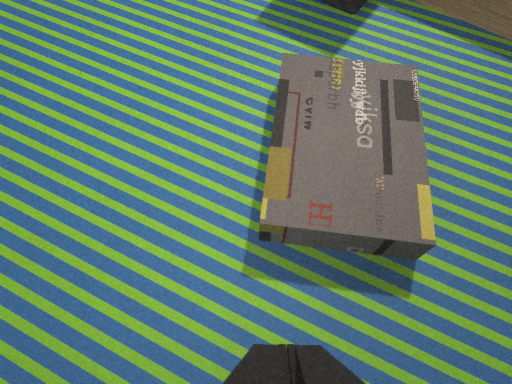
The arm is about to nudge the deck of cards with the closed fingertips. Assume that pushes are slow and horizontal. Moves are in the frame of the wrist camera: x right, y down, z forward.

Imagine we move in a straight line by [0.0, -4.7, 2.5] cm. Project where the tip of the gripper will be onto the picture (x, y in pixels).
[281, 195]

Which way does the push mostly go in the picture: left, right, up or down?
up

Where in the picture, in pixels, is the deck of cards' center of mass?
[343, 147]

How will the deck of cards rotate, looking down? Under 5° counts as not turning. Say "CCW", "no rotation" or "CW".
CW
